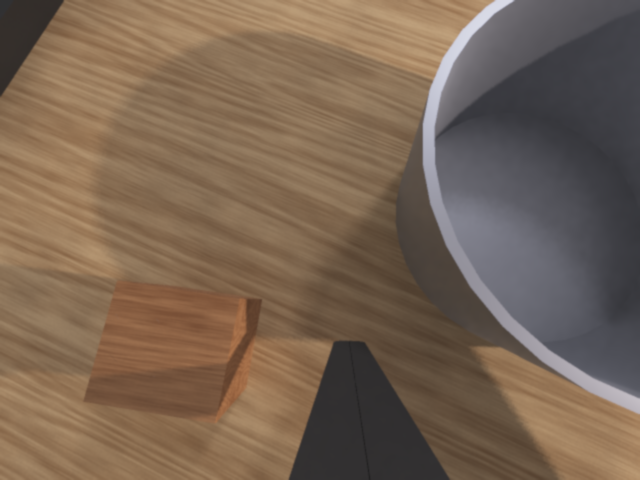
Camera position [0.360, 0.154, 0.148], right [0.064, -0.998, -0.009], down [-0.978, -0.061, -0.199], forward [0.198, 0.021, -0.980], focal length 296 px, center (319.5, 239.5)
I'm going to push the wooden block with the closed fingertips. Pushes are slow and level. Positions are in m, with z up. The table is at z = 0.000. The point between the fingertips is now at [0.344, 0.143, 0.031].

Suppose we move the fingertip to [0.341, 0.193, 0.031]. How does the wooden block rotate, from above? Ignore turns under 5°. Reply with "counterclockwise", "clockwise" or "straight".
straight

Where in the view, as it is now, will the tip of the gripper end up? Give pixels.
[218, 344]

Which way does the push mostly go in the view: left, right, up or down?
left

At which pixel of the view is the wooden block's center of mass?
[189, 340]

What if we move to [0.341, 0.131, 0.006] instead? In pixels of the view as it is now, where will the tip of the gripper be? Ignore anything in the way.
[370, 346]
